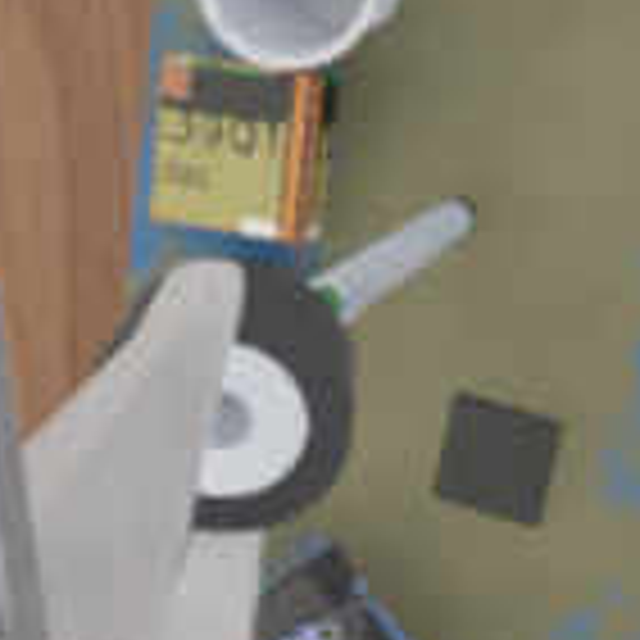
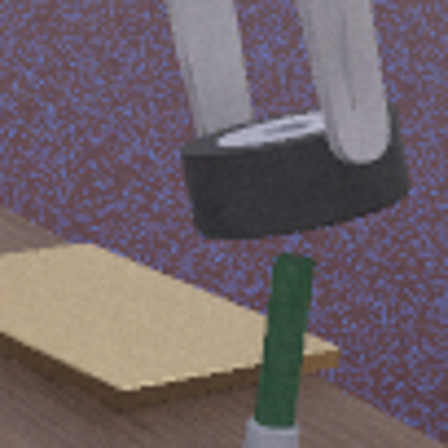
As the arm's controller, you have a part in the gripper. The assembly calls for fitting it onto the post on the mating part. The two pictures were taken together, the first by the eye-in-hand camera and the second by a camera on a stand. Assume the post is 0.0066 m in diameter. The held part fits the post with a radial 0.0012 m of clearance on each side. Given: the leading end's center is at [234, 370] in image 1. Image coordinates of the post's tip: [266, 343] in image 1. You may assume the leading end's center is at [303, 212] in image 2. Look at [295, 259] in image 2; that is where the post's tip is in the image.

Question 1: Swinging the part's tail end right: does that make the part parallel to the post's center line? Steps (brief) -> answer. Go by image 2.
Leading end at [303, 212]
10 mm back along its center line: [291, 151]
If it were straight, that would be at [311, 151]
The difference has a component of 19.8 px left
At about 6.33 px/mm, that's 19.8 / 6.33 = 3.1 mm
Its tail end leans asin(3.1 / 10) = 18° that way, so its leading end points right
Answer: Yes

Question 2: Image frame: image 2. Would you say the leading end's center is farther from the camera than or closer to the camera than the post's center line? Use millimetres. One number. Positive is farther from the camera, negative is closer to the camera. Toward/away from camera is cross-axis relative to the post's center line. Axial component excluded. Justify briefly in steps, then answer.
Image 2: leading end at [303, 212], post at [295, 259]
Image 1: leading end at [234, 370], post at [266, 343]
Let g be the gap along the axis, d the offset away from image 2's camera, and s the offset to the right in image 2
s ≈ 0.4 mm
In image 2 it looks 7.7 mm out along the axis: 0.96 g + 0.26 d = 7.7
In image 1 it looks 5.7 mm out along the axis: 0.41 g + 0.86 d + 0.3 s = 5.7
Solving: g = 7.2 mm, d = 3.1 mm
Answer: 3.1

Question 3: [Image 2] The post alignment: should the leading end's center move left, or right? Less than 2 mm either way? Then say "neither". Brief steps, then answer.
Leading end at [303, 212], post at [295, 259]
Gap along the axis ≈ 7.1 mm
Pushed straight on, it lands at [297, 254]
Its miss has a component of 2.3 px right
Scale that way ≈ 6.28 px/mm
Offset = 2.3 / 6.28 = 0.4 mm
Answer: neither
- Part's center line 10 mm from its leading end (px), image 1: [223, 405]
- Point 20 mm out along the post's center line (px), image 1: [212, 378]
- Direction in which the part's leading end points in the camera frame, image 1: [0.05, -0.33, 0.94]
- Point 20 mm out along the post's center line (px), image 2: [310, 137]
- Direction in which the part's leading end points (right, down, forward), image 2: [0.22, 0.96, 0.18]
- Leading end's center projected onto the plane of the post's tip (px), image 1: [252, 357]
